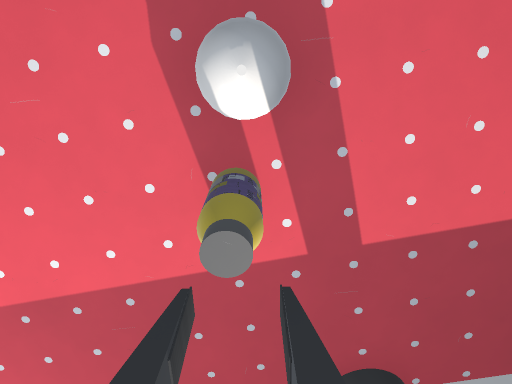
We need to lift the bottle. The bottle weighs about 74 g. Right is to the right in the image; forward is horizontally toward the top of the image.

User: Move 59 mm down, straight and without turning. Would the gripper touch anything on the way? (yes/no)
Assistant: yes
